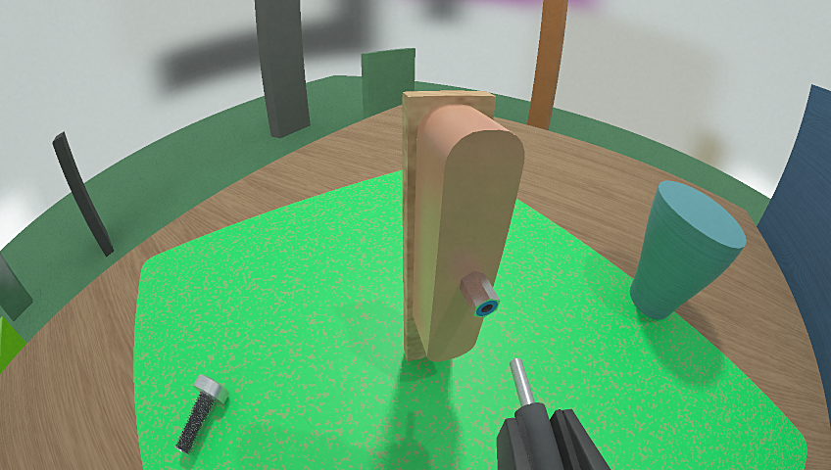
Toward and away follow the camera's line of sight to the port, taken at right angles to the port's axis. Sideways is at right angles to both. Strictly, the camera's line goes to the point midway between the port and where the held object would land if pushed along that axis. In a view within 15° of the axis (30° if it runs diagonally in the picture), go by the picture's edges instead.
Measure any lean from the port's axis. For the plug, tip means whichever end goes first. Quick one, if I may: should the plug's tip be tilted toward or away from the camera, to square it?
Toward
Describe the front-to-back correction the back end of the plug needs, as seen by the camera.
Leaning away from the camera
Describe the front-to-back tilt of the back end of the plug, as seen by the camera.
Leaning toward the camera
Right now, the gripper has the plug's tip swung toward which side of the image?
Right
